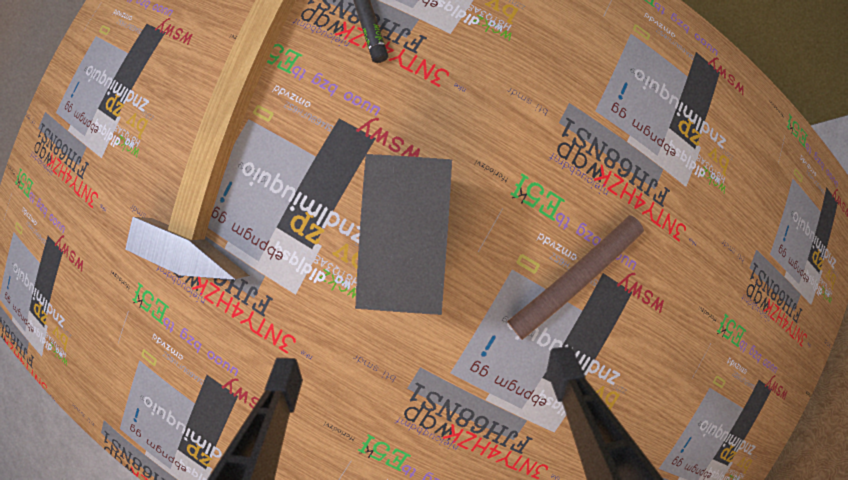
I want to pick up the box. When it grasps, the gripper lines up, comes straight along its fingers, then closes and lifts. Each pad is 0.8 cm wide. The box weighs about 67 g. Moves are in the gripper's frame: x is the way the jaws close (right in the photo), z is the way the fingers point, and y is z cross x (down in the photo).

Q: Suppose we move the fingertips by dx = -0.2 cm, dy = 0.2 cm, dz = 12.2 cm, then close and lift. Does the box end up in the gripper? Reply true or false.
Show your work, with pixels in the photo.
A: Open fingertips: [345, 224] and [483, 219]
Their height above the table: 4.6 cm
Way in: clear.
The fingers overlap it by 3.0 cm from their tips.
Width at the pads: 4.7 cm
Once gripped, the pads press on it about 5° from head-on.
Weight: about 67 g
Center of mass: [405, 234]
The pads can hold that.
Answer: true
